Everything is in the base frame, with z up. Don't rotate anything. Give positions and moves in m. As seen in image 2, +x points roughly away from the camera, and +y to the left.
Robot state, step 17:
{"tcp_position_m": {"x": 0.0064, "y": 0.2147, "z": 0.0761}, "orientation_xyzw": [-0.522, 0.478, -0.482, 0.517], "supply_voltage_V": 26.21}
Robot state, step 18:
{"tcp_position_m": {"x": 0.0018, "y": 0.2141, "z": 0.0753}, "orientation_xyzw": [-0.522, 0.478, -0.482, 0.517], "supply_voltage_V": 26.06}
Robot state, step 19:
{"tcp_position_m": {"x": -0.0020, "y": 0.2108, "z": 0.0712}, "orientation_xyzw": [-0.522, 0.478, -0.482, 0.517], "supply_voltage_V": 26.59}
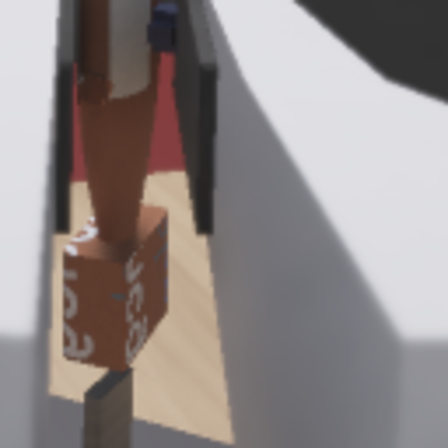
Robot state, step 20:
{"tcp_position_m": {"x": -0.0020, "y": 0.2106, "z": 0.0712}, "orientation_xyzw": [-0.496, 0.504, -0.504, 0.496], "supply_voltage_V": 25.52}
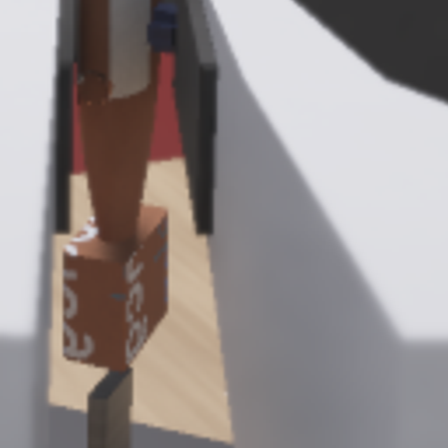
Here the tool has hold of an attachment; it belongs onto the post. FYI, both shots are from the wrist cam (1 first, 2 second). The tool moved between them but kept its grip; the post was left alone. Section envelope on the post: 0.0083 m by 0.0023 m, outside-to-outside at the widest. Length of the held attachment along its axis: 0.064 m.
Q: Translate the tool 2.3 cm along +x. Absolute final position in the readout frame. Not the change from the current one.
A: {"x": 0.0210, "y": 0.2106, "z": 0.0712}

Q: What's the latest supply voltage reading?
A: 25.52 V
